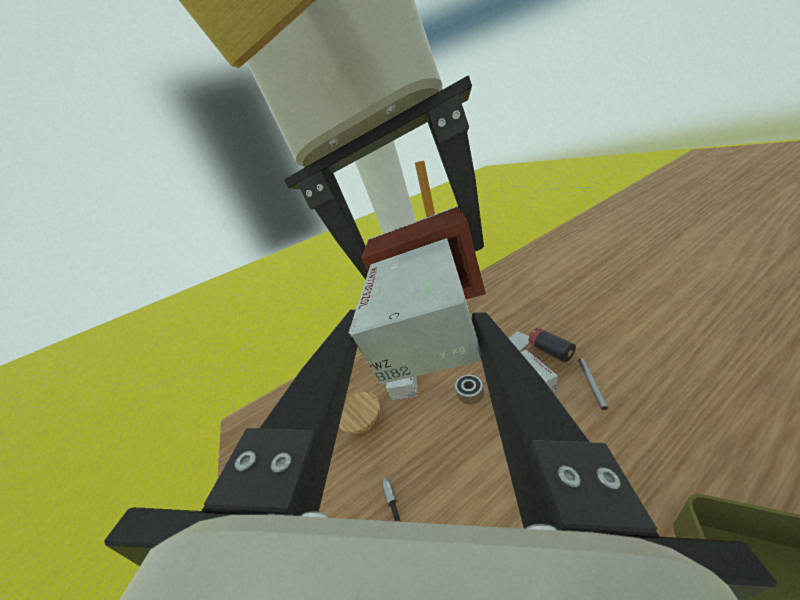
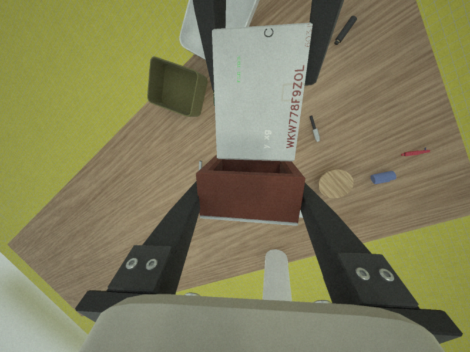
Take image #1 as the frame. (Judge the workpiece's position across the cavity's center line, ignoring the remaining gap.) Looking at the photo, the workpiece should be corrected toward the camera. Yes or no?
No
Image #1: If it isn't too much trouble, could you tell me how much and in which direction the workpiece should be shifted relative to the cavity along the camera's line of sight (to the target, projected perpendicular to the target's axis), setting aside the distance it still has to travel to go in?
6.0 mm away from the camera
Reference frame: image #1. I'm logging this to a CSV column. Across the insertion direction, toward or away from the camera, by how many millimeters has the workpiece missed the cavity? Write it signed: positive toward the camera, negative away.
6.0
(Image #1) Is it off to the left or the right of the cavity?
left
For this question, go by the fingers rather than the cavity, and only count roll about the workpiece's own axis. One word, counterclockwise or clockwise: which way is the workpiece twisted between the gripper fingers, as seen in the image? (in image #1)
counterclockwise
